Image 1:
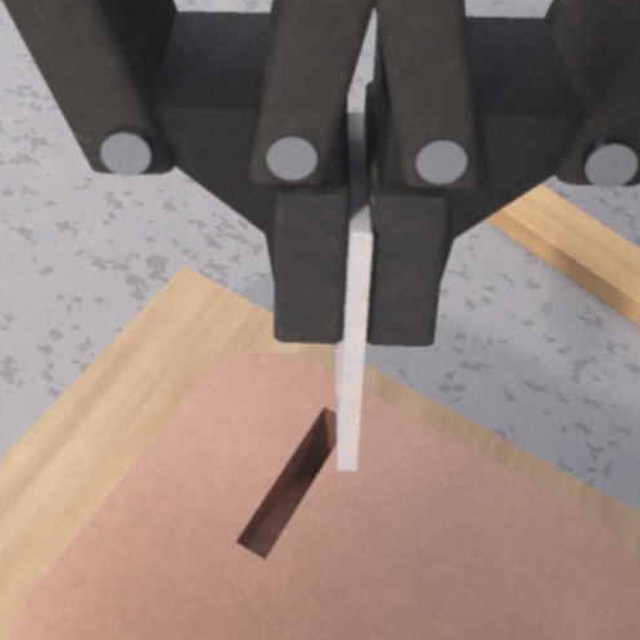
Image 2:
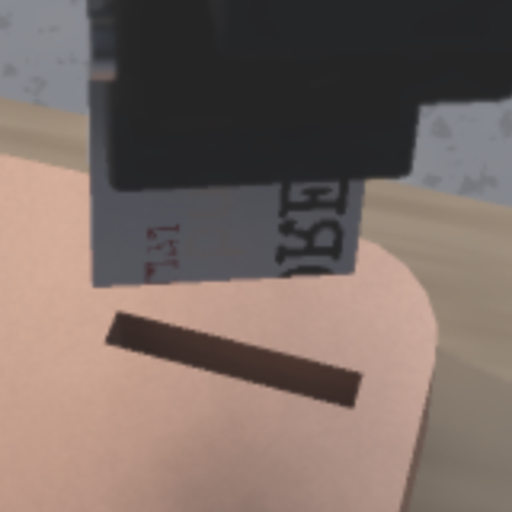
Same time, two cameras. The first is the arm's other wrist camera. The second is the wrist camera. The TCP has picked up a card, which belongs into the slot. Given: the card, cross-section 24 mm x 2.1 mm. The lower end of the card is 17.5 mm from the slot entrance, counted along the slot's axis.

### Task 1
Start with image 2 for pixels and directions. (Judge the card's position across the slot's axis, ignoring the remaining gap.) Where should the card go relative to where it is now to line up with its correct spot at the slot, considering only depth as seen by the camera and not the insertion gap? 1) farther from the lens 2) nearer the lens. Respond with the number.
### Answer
1
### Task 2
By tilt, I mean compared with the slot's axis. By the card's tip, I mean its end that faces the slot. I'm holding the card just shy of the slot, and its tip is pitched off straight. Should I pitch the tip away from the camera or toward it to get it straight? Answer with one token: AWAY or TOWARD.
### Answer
AWAY
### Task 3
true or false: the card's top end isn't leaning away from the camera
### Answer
false
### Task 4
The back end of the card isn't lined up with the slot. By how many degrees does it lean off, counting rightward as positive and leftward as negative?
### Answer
+5.2°
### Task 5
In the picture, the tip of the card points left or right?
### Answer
left
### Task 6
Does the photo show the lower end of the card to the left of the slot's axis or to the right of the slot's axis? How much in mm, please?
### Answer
left, 0.2 mm
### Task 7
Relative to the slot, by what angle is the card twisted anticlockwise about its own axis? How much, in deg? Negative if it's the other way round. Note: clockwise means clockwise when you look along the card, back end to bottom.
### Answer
+24.4
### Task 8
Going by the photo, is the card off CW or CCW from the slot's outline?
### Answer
It's off 24.4° CCW.
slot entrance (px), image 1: (296, 477)
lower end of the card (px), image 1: (345, 396)
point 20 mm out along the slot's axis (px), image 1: (336, 377)
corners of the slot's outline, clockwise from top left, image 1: (324, 406), (350, 421), (265, 559), (235, 542)
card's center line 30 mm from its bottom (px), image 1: (357, 183)
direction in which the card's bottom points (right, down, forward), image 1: [0.00, 0.83, 0.55]
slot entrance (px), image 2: (231, 358)
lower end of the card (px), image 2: (222, 274)
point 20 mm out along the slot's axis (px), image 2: (222, 243)
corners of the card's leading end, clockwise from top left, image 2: (90, 273), (350, 260), (354, 275), (92, 289)
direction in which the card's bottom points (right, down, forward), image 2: [0.00, 0.83, 0.55]
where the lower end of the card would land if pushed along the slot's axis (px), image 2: (230, 373)
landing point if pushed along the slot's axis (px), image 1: (309, 482)
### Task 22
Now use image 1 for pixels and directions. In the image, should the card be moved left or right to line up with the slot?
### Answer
Left
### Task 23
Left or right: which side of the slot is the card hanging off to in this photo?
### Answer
right
